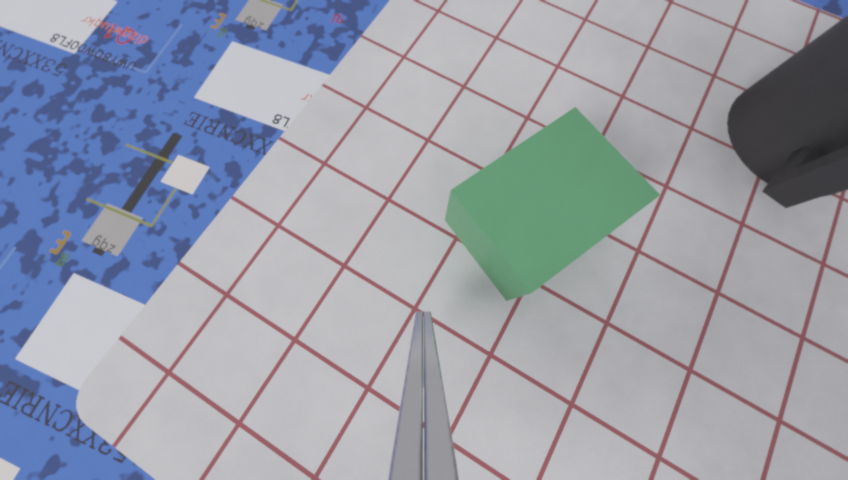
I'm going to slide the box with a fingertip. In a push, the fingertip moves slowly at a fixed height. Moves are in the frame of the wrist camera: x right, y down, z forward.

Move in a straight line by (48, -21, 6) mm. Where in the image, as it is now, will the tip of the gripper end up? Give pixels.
(536, 269)

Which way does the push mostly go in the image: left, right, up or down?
right

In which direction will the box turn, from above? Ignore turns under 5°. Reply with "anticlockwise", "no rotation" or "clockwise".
anticlockwise
